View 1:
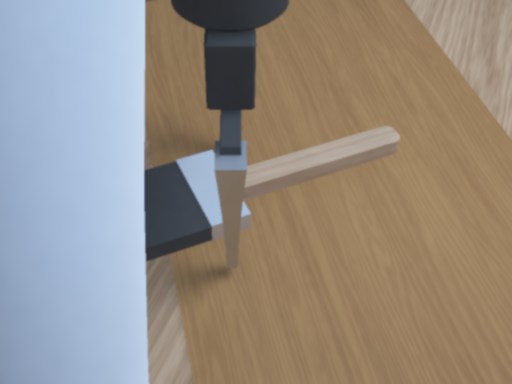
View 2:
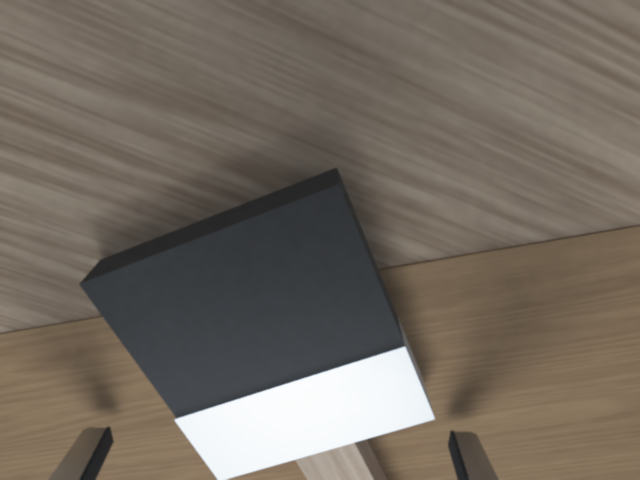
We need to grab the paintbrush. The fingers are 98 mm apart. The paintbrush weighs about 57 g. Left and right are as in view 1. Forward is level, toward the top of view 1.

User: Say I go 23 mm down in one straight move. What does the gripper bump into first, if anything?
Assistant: The table
